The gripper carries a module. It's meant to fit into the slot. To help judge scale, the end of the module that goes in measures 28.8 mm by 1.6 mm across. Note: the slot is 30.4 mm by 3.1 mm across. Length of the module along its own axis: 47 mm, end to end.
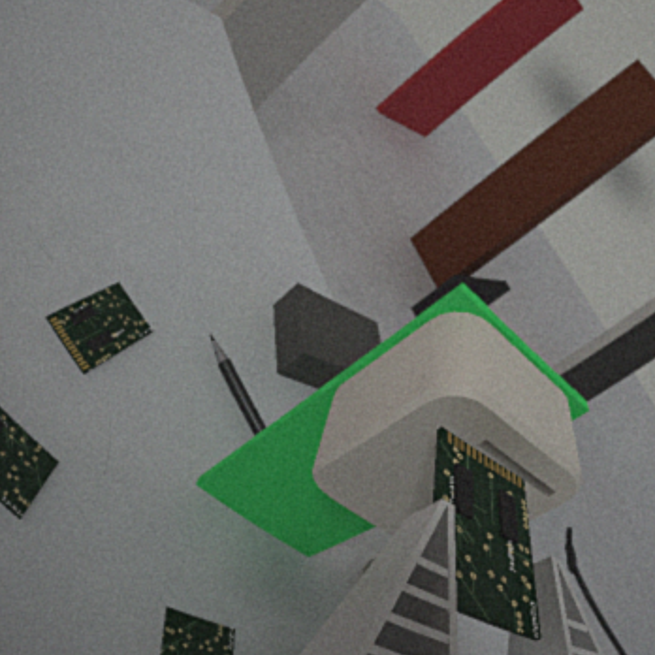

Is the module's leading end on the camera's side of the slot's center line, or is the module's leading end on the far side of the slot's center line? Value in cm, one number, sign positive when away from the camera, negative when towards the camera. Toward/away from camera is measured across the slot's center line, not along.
-1.13

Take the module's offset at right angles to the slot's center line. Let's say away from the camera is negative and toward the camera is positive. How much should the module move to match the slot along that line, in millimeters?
-11.3 mm

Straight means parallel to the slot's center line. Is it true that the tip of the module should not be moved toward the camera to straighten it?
No

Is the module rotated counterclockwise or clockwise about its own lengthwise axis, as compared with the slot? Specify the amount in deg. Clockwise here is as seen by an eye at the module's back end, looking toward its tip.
5° counterclockwise

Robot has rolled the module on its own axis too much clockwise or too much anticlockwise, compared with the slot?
anticlockwise

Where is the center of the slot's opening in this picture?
[518, 470]

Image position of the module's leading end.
[482, 455]

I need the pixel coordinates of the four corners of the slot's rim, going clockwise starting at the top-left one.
[476, 444], [486, 439], [556, 492], [547, 496]

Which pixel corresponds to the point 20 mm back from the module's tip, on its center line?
[484, 517]

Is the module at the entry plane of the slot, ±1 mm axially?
no

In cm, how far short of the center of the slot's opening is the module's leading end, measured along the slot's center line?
0.41 cm

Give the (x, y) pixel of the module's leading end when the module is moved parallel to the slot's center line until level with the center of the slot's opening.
[482, 443]

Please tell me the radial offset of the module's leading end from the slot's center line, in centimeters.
1.45
